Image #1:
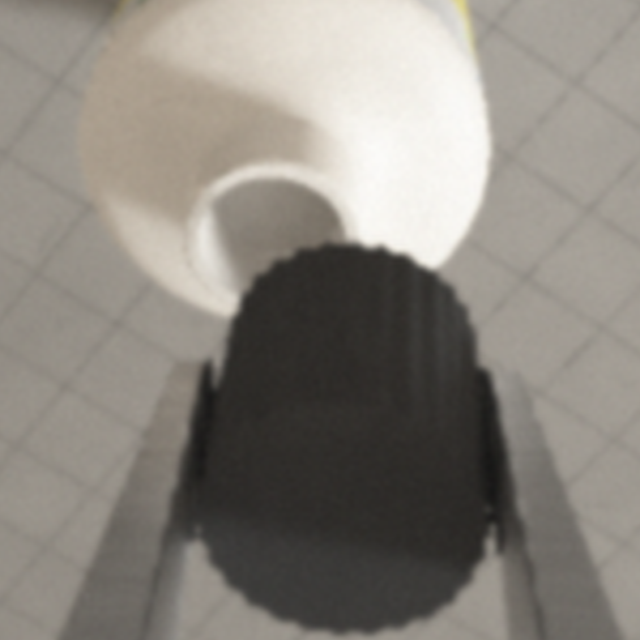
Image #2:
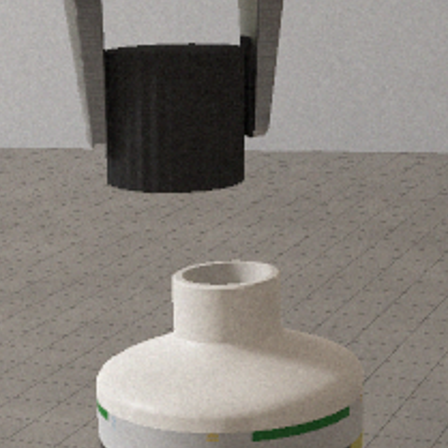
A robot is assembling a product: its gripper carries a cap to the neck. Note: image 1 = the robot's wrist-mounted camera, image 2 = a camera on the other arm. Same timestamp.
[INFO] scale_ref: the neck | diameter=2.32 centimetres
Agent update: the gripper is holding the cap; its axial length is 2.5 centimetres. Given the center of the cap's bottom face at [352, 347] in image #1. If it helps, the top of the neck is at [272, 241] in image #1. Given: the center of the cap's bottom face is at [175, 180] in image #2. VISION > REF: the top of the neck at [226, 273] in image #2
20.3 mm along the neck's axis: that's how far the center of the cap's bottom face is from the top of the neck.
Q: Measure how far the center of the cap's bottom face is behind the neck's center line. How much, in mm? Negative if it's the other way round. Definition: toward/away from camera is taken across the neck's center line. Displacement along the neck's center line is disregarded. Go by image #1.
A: -0.6
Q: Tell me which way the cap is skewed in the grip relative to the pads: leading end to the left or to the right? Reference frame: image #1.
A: Right
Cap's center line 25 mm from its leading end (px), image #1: [341, 519]
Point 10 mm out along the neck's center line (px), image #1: [267, 290]
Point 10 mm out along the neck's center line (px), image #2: [224, 226]
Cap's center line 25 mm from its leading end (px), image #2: [174, 51]
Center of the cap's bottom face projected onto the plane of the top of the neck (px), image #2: [179, 278]
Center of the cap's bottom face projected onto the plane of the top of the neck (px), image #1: [353, 242]
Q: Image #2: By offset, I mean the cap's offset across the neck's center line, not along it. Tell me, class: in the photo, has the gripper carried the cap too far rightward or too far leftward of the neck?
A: It has carried it too far leftward.
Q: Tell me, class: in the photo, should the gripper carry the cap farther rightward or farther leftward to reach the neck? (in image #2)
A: It should carry it farther rightward.
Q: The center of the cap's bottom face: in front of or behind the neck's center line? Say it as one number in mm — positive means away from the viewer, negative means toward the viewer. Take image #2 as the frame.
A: -2.3
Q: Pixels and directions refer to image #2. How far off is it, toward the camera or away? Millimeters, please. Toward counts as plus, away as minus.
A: +2.3 mm
